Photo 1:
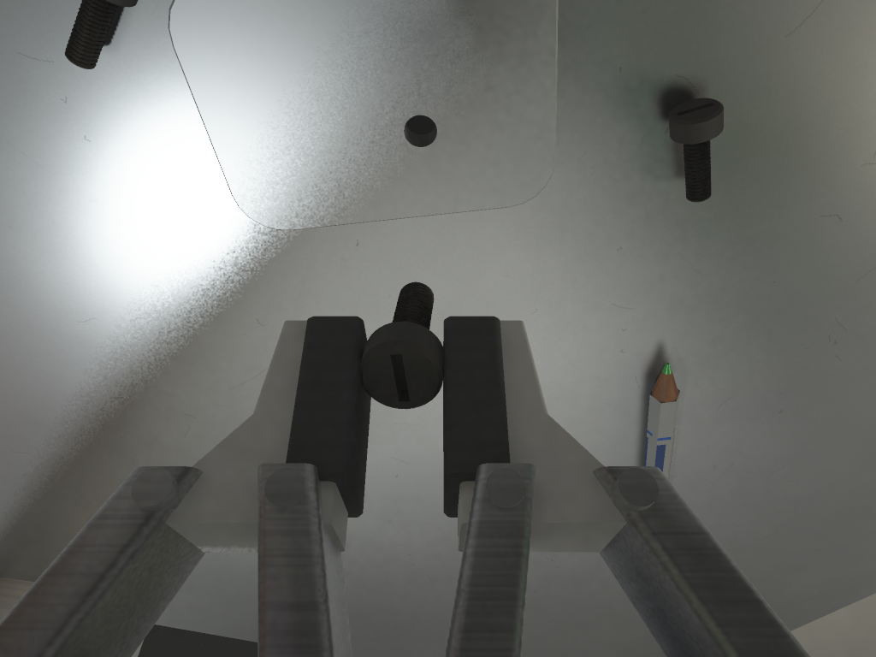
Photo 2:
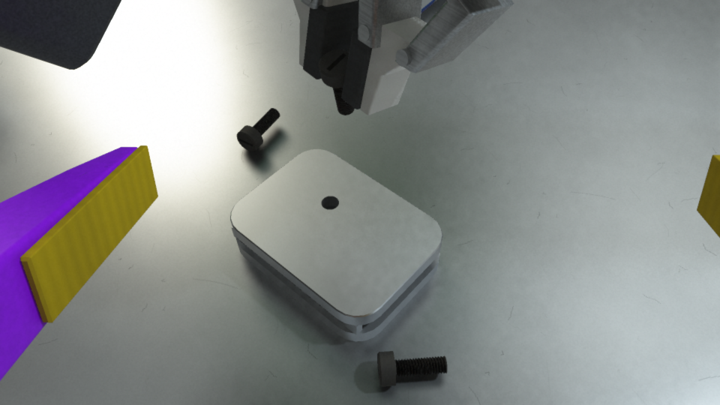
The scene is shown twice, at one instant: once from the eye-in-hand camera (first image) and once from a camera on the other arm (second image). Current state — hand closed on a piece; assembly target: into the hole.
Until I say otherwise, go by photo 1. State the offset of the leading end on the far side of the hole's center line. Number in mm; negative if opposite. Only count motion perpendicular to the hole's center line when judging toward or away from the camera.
10.1
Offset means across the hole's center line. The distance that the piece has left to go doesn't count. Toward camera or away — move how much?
10.1 mm toward the camera.
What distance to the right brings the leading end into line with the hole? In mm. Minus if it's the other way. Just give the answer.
-0.7
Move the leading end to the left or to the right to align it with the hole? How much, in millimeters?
Left, 0.7 mm
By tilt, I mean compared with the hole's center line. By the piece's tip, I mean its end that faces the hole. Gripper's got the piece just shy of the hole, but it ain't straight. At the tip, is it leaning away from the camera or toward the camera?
Away
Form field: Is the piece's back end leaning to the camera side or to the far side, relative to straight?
The back end leans 11° to the camera side.
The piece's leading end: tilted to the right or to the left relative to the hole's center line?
Right
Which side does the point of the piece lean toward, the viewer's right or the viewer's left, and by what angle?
The viewer's right, 4°
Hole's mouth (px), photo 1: (420, 131)
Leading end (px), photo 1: (416, 297)
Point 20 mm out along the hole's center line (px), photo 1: (418, 177)
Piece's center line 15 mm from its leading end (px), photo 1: (406, 346)
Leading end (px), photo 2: (346, 108)
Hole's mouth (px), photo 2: (330, 202)
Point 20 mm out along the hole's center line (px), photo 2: (327, 167)
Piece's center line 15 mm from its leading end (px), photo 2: (340, 79)
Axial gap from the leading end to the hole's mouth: 42.2 mm
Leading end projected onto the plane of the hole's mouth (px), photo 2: (349, 189)
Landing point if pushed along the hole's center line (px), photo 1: (421, 175)
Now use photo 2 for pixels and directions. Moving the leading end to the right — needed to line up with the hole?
No
